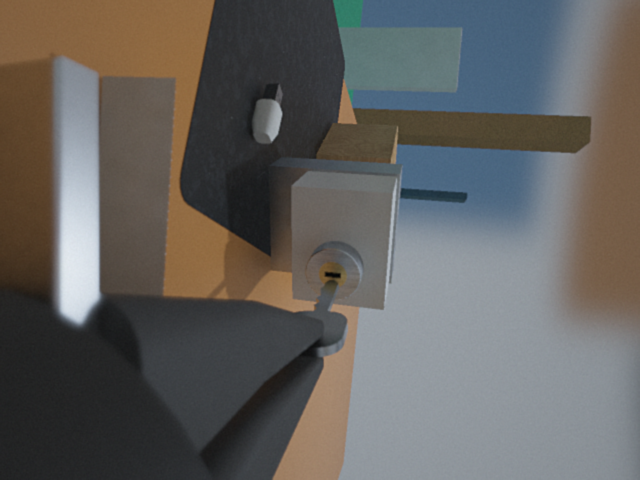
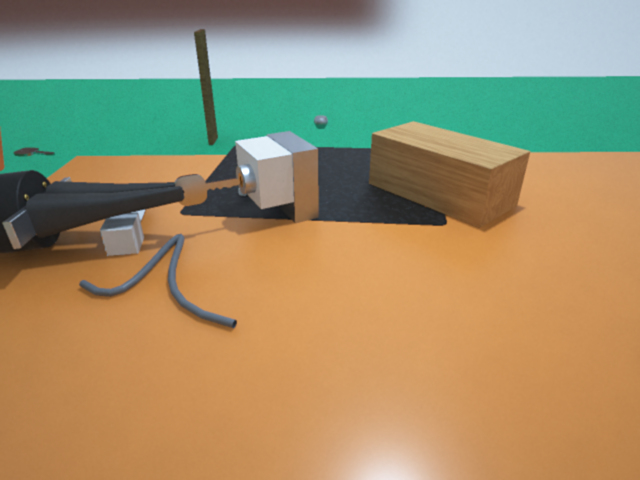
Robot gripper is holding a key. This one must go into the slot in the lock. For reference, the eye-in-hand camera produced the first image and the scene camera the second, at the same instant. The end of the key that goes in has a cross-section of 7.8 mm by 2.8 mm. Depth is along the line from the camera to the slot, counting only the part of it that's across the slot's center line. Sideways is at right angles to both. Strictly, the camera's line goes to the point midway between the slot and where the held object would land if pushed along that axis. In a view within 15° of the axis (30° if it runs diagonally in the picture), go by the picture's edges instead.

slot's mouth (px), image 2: [240, 180]

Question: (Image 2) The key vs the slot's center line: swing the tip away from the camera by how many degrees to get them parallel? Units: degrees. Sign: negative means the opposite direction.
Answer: 1

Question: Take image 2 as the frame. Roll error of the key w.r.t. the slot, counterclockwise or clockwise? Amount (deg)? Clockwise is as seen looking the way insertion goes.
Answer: counterclockwise, 6°
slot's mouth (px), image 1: [332, 275]
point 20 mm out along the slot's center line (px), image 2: [220, 184]
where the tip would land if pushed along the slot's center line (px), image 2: [241, 181]

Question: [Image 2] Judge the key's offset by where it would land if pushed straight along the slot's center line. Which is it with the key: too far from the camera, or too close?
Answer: Too close to the camera, 2.8 mm.

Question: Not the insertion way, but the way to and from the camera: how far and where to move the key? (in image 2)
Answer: 2.8 mm farther from the camera
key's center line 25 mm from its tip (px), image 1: [321, 307]
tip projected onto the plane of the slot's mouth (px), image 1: [332, 280]
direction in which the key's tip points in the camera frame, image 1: [0.20, -0.33, 0.92]
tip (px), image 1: [331, 282]
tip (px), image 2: [239, 181]

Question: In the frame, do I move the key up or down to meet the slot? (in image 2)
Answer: up

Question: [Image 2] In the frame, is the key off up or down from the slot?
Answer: down
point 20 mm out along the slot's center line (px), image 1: [324, 294]
